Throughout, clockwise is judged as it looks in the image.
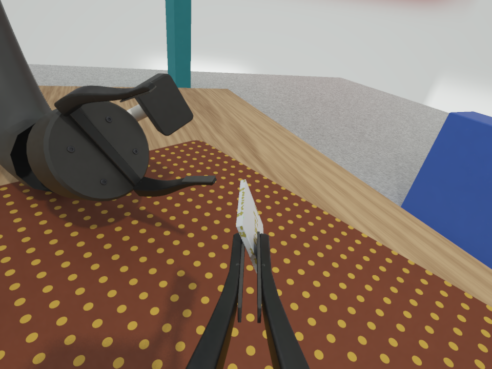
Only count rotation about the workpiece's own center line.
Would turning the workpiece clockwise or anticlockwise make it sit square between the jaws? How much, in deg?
clockwise, 19 degrees
